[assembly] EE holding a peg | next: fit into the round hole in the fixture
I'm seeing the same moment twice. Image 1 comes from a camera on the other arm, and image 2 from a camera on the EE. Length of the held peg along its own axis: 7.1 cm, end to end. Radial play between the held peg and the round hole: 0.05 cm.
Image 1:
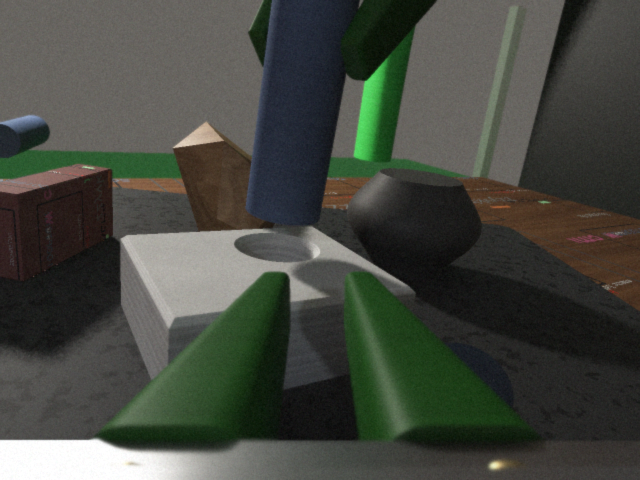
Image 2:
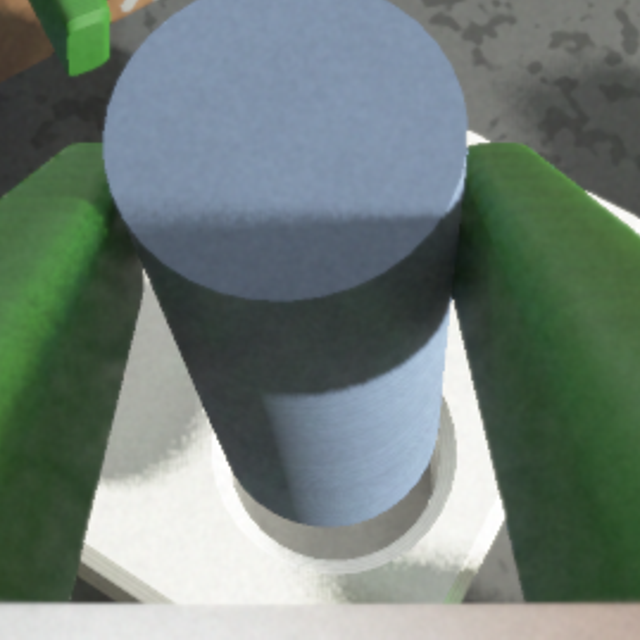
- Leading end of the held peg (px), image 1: (282, 212)
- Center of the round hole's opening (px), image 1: (277, 246)
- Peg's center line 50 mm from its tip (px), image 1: (306, 61)
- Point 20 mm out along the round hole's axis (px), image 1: (282, 192)
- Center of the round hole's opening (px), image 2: (334, 445)
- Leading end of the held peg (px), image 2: (327, 412)
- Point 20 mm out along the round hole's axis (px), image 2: (338, 398)
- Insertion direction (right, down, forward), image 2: [0.00, 0.50, 0.86]
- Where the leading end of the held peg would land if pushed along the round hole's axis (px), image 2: (325, 441)
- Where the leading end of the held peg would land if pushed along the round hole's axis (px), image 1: (279, 247)
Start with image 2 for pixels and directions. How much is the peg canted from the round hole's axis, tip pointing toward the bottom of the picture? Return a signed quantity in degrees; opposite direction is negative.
0.2
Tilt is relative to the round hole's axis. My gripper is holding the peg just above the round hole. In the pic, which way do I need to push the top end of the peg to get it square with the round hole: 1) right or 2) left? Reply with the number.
1
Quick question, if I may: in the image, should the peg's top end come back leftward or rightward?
It should come back 3.6° rightward.
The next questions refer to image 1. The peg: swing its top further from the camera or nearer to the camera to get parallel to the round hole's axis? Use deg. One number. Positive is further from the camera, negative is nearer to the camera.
2.0
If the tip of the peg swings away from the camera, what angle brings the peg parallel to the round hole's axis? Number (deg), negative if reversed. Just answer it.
-2.0
